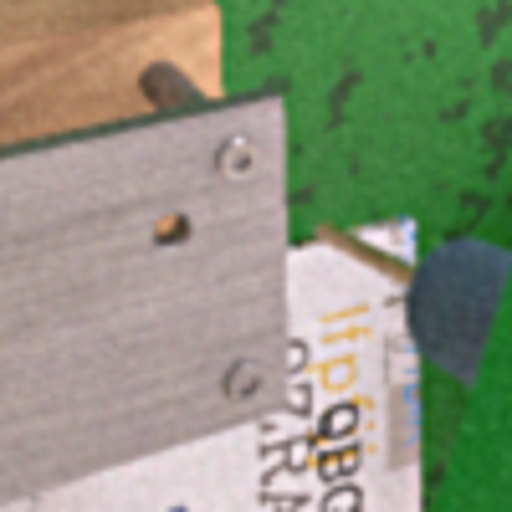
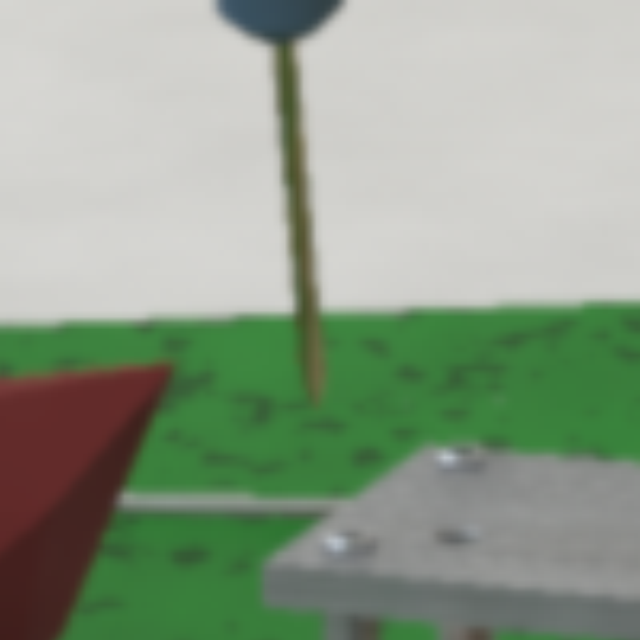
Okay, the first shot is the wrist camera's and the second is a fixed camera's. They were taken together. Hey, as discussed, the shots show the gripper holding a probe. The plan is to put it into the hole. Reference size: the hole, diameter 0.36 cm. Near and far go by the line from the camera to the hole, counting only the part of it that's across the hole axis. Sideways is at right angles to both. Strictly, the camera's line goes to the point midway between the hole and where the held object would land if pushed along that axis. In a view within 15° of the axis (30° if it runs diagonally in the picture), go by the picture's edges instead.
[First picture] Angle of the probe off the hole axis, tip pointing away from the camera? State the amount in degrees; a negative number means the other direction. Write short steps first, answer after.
If it were straight, the probe would be seen about 35° from end-on
It's seen about 21° from end-on
Its back end leans 35 - 21 = 14° toward the camera, so its tip points away from the camera
Answer: 14

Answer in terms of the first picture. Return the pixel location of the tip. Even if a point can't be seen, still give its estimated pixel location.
[317, 228]

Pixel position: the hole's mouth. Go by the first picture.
[172, 231]

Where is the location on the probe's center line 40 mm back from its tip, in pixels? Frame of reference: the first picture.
[473, 309]

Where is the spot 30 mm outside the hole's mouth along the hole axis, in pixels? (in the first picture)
[283, 367]

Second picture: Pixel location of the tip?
[316, 409]

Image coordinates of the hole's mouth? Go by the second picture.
[459, 535]

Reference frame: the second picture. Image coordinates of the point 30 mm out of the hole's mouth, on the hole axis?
[448, 184]

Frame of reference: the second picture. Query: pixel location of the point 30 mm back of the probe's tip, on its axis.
[287, 86]

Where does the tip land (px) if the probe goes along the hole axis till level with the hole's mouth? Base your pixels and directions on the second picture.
[321, 529]

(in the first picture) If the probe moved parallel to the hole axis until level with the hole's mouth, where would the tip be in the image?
[277, 189]
